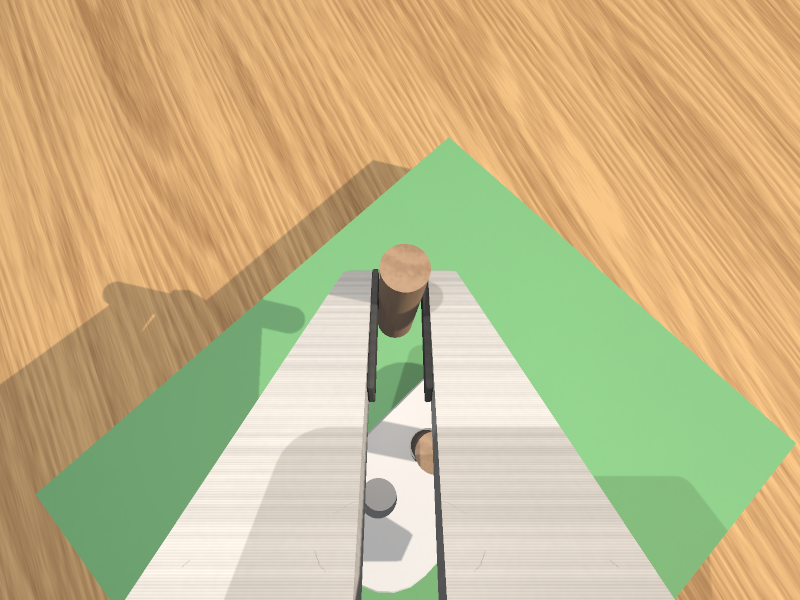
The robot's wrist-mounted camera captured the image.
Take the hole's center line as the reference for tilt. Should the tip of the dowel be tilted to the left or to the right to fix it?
The tip should be tilted to the right.

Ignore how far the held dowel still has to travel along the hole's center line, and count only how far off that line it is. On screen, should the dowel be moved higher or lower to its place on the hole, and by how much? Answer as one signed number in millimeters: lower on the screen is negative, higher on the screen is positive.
-33 mm

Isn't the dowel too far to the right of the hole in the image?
Yes
